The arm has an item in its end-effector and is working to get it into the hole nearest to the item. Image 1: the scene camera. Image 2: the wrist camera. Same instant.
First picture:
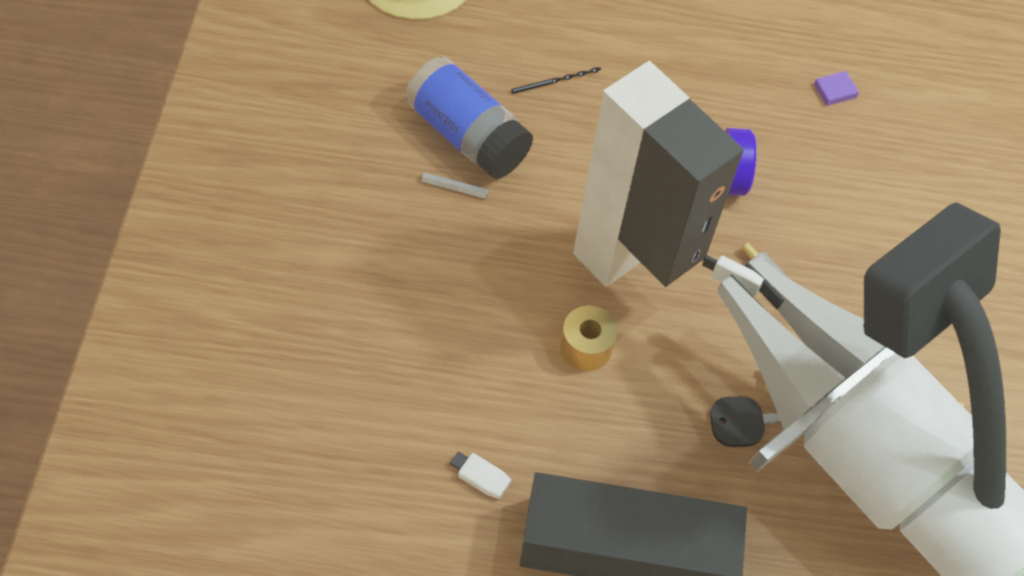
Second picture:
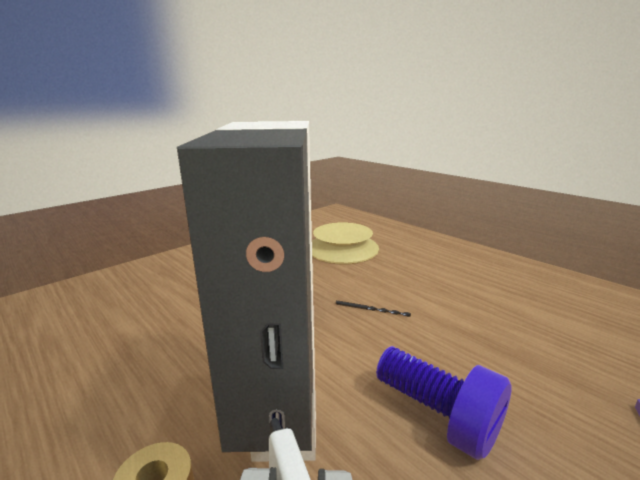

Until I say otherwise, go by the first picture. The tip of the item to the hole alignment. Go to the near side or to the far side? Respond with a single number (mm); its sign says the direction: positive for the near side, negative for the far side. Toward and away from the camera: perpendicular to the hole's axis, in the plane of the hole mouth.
-3
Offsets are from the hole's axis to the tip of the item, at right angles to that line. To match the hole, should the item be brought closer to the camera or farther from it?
Farther
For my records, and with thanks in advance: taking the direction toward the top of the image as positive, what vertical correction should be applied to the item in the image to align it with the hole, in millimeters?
-1 mm
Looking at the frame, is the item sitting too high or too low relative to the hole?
Too high
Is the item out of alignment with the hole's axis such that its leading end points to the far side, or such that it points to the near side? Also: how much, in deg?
near side, 9 degrees
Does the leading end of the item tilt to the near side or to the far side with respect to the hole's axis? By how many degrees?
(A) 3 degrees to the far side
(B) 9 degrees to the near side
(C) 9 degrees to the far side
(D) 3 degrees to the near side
B
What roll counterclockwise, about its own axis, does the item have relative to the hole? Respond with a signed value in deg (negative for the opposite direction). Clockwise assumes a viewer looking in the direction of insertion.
-4
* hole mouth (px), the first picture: (696, 256)
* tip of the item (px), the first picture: (703, 259)
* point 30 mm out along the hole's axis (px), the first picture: (737, 296)
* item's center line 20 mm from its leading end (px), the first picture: (739, 277)
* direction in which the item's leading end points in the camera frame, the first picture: [-0.86, -0.45, 0.22]
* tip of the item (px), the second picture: (274, 428)
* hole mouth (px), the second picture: (277, 422)
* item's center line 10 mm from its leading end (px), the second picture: (283, 457)
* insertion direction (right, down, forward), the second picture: [0.00, -0.36, 0.93]
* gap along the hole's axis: 5 mm
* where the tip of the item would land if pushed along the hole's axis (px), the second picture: (275, 414)
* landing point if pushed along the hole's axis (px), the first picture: (696, 253)
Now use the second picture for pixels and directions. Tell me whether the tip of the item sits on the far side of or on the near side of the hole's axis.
near side
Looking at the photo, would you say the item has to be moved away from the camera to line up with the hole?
Yes
